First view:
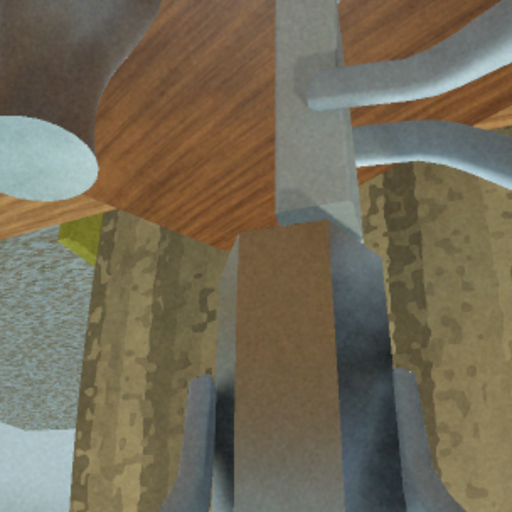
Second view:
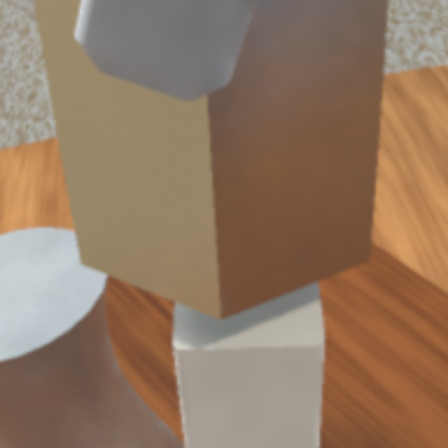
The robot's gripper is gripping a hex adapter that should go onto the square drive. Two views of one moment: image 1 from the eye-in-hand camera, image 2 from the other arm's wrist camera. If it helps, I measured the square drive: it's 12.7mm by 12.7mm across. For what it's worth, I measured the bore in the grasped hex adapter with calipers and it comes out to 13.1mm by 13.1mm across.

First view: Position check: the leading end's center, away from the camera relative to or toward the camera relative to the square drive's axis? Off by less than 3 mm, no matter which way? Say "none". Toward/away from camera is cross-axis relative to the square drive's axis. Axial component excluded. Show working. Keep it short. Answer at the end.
The first view: leading end at (298, 266), square drive at (321, 229)
The second view: leading end at (227, 214), square drive at (247, 295)
Let g be the gap along the axis, d the offset away from the first view's camera, and s the offset to the right in the first view
s ≈ -4.0 mm
In the first view it looks 5.9 mm out along the axis: 0.8 g + 0.6 d + 0.01 s = 5.9
In the second view it looks -1.5 mm across the axis (right is positive): -0.98 d - 0.2 s = -1.5
Solving: g = 5.7 mm, d = 2.3 mm
=> none
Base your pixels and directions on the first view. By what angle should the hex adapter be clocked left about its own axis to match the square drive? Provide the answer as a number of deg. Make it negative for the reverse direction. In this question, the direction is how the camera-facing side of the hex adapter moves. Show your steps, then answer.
Across its leading end, its midline runs from (224, 276) to (376, 256)
Matched to the square drive, that would run from (225, 278) to (375, 254)
So it's rolled about 2° right
=> 2
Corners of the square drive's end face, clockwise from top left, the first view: (274, 213), (352, 199), (364, 244), (293, 256)
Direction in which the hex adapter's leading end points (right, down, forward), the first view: [-0.03, -0.85, 0.52]
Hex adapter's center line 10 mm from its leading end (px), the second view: (221, 114)
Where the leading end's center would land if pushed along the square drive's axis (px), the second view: (229, 264)
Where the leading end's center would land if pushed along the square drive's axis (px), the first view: (297, 238)
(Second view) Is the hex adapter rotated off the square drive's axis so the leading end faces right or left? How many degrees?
0 degrees
